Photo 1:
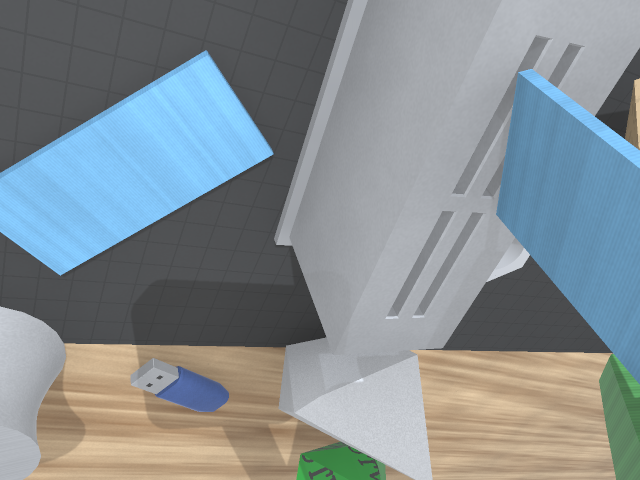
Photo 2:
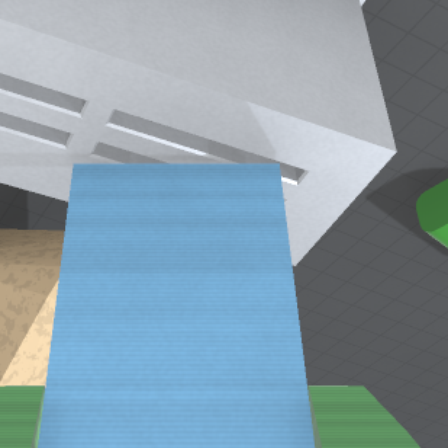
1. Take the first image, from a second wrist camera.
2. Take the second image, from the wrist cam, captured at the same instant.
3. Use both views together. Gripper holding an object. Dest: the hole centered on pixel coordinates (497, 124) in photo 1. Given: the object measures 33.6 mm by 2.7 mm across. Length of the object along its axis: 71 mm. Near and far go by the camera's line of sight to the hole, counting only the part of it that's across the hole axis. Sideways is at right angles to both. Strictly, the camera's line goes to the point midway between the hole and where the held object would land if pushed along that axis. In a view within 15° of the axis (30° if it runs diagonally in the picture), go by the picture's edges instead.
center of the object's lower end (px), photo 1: (511, 148)
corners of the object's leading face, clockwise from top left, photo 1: (517, 71), (531, 68), (506, 210), (495, 213)
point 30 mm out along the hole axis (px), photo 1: (595, 225)
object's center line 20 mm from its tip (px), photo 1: (573, 209)
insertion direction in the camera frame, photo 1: [-0.29, -0.66, 0.69]
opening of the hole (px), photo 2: (209, 148)
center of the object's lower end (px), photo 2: (176, 168)
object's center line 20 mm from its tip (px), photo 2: (176, 270)
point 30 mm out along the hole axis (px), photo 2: (211, 308)
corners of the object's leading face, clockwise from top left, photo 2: (73, 162), (279, 162), (277, 173), (74, 173)
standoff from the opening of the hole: 2 mm
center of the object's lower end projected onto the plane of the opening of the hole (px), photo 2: (176, 160)
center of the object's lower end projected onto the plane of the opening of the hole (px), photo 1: (506, 143)

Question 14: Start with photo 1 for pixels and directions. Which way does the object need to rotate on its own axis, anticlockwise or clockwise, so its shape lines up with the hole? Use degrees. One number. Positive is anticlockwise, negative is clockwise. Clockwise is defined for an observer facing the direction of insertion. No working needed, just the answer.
-23

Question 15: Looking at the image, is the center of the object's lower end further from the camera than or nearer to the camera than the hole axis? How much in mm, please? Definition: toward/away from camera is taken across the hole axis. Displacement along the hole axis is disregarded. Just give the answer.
6 mm further

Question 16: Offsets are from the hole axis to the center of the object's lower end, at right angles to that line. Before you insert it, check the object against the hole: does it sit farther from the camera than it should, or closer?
Farther

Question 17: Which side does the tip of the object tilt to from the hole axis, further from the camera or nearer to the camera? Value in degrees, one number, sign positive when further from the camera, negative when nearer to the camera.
1

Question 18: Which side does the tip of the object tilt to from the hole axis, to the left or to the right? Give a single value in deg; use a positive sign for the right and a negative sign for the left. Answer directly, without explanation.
-1

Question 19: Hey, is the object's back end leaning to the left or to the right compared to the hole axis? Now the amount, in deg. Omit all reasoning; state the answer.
1° right
